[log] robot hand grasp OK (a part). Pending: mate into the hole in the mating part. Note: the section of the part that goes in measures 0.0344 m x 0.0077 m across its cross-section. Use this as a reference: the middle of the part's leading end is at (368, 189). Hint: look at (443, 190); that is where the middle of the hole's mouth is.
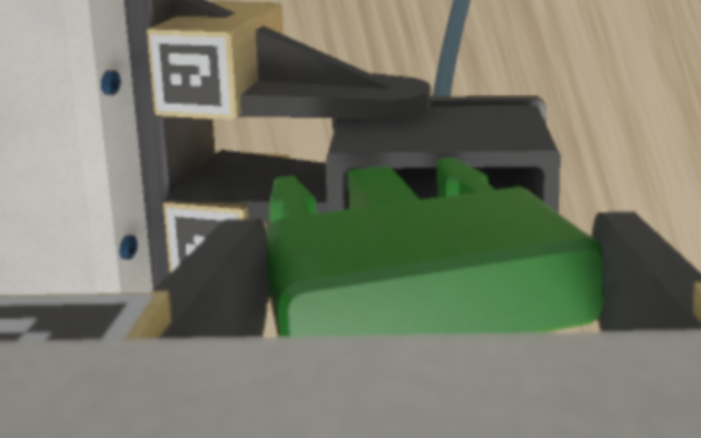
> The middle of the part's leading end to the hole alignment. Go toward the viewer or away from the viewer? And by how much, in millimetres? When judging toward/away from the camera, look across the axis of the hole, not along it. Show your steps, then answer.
Leading end at (368, 189), hole at (443, 190)
Gap along the axis ≈ 7.4 mm
Pushed straight in, it lands at (371, 171)
Its miss has a component of 17.5 px toward the viewer
Scale that way ≈ 5.25 px/mm
Offset = 17.5 / 5.25 = 3.3 mm
Final answer: Away, 3.3 mm

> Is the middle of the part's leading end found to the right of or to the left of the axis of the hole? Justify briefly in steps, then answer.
Leading end at (368, 189), hole at (443, 190)
Gap along the axis ≈ 7.4 mm
Pushed straight in, it lands at (371, 171)
Its miss has a component of 72.4 px to the left
Scale that way ≈ 5.65 px/mm
Offset = 72.4 / 5.65 = 12.8 mm
Final answer: Left

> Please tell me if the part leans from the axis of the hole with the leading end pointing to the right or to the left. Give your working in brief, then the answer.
Leading end at (368, 189)
30 mm back along its center line: (416, 255)
If it were straight, that would be at (355, 289)
The difference has a component of 60.3 px to the right
At about 7.68 px/mm, that's 60.3 / 7.68 = 7.9 mm
Its back end leans asin(7.9 / 30) = 15° that way, so its leading end points to the left
Final answer: Left

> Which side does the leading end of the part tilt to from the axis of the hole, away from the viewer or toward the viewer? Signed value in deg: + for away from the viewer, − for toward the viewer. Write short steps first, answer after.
Leading end at (368, 189)
30 mm back along its center line: (416, 255)
If it were straight, that would be at (355, 289)
The difference has a component of 30.0 px toward the viewer
At about 6.92 px/mm, that's 30.0 / 6.92 = 4.3 mm
Its back end leans asin(4.3 / 30) = 8° that way, so its leading end points away from the viewer
Final answer: 8
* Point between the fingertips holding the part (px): (429, 254)
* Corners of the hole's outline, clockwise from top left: (341, 168), (545, 165), (543, 213), (343, 215)
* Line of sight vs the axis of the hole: 25°
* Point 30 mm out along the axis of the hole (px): (450, 283)
